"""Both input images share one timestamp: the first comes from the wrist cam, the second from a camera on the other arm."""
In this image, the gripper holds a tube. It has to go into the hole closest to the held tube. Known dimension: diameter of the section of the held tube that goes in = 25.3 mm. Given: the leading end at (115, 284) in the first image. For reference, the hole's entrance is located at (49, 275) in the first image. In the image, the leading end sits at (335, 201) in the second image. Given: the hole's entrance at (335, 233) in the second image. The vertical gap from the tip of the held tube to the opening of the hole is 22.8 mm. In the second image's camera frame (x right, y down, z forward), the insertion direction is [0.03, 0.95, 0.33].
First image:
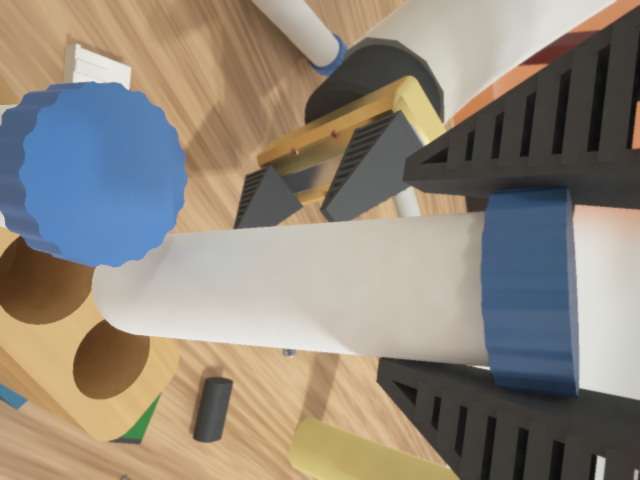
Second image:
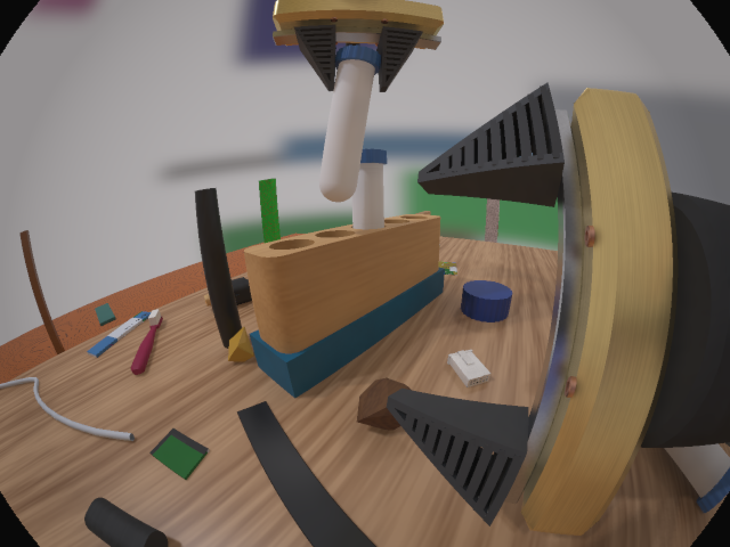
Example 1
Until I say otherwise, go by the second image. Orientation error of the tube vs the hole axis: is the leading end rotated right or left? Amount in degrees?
9.9° left
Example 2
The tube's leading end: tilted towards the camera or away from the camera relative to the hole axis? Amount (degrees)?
0.4° towards
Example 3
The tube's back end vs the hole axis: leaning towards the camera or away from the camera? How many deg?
0.4° away
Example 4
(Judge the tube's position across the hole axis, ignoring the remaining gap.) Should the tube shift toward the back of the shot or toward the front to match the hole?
Toward the back
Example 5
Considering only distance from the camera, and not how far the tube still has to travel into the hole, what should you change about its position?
Move it farther from the camera
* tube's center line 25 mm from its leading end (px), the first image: (181, 285)
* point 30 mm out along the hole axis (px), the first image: (114, 295)
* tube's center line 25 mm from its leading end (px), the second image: (340, 165)
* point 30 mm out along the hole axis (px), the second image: (333, 191)
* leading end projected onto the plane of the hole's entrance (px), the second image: (337, 234)
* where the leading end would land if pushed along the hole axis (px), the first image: (67, 270)
